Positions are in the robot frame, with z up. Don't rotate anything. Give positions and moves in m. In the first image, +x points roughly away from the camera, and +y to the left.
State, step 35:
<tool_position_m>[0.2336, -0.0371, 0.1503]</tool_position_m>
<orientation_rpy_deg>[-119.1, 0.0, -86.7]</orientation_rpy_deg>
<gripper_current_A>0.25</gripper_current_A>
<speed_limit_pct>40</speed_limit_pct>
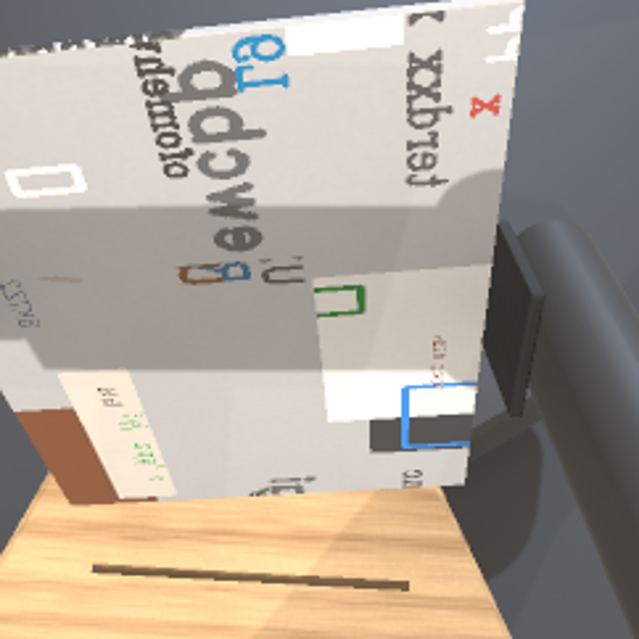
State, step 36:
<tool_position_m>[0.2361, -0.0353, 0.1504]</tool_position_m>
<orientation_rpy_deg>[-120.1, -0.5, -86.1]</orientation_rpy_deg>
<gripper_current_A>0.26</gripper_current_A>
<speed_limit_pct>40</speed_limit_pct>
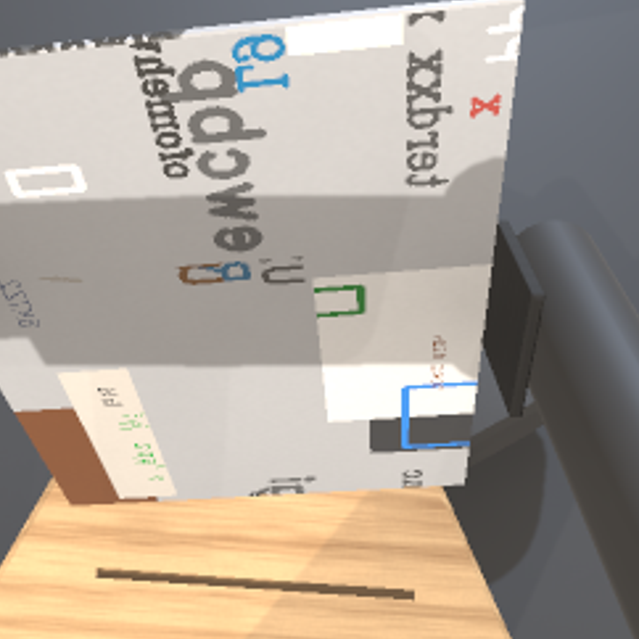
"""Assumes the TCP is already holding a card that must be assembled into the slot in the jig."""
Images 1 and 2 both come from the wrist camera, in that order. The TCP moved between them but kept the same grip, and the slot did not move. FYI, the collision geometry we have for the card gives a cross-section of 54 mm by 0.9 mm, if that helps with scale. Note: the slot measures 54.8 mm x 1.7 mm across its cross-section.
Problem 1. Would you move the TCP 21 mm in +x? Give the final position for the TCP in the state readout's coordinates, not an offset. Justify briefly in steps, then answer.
Now at [0.2361, -0.0353, 0.1504]
Move by [0.0210, 0.0000, 0.0000]
x: 0.2361 + 0.0210 = 0.2571
y: -0.0353 + 0.0000 = -0.0353
z: 0.1504 + 0.0000 = 0.1504
=> [0.2571, -0.0353, 0.1504]

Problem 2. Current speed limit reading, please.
40%
